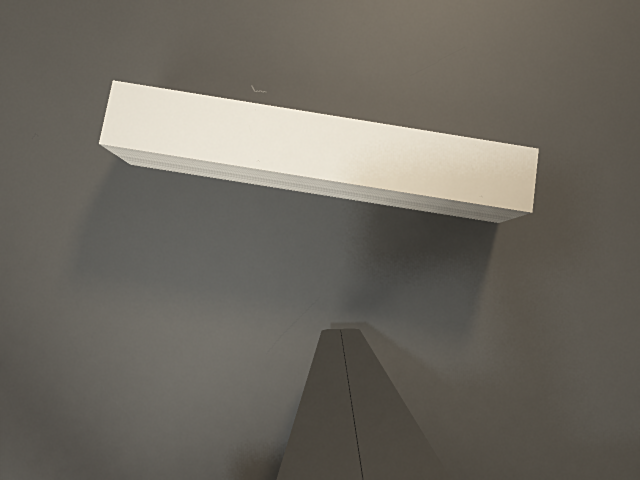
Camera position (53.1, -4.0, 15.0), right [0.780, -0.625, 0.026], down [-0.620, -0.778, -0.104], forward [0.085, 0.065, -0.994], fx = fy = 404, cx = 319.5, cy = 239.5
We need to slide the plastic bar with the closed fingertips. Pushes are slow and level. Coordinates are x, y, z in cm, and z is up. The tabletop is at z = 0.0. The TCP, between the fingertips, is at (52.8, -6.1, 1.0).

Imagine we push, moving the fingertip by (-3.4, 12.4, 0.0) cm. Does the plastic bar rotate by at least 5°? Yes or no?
No

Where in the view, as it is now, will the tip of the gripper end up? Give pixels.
(45, 117)

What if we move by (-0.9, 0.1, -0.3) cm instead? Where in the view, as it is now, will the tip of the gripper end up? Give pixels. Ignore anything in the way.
(318, 350)

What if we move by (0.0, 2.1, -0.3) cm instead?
(302, 288)

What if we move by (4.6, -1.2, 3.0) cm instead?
(505, 277)

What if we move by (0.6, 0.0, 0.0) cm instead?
(353, 324)

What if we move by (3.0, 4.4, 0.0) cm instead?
(328, 182)
